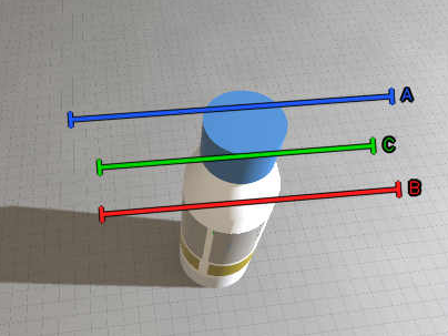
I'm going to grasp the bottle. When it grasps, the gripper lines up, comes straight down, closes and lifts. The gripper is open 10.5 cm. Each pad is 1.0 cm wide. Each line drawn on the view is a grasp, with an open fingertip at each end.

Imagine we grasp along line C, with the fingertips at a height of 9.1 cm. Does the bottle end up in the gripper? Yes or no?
Yes
